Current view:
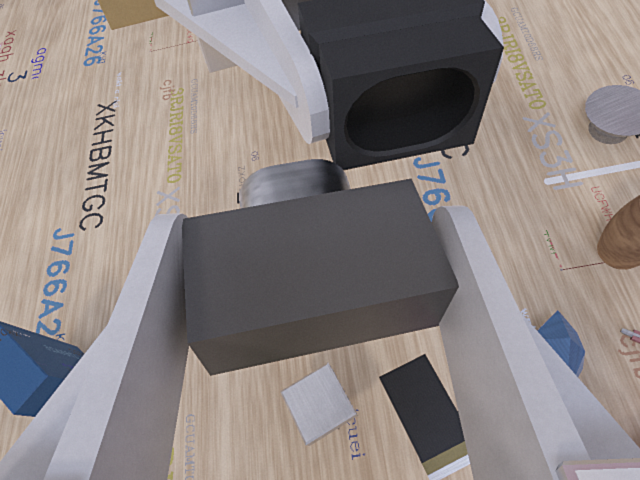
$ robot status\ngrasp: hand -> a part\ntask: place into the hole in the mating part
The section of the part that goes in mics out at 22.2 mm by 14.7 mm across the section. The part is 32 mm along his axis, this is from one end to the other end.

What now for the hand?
Turn the part 3° counterclockwise, as seen from its tail end. Move the part 27 mm right and 5 mm to the near side. Then slide it straight in.

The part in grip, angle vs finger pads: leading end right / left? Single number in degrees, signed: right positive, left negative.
-10

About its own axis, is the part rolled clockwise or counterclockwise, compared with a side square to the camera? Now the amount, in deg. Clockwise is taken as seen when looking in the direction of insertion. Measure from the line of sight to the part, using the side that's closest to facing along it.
Clockwise, 5°
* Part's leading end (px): (293, 186)
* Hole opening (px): (411, 115)
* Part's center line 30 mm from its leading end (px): (325, 321)
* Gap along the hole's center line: 2 mm
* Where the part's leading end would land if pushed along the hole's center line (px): (291, 179)
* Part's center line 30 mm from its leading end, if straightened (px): (325, 321)
